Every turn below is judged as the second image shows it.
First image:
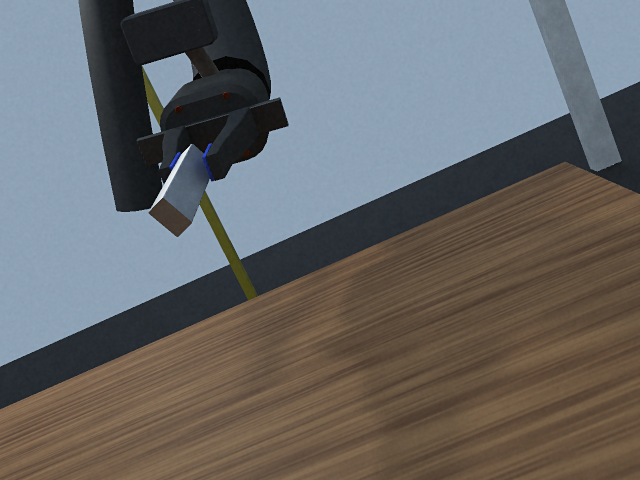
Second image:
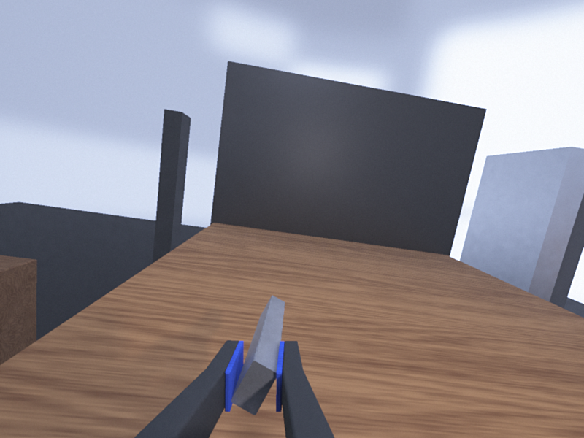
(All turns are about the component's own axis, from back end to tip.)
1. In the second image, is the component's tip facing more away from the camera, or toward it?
away
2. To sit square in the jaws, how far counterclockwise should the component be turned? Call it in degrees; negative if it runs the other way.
29
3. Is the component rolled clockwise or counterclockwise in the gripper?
clockwise
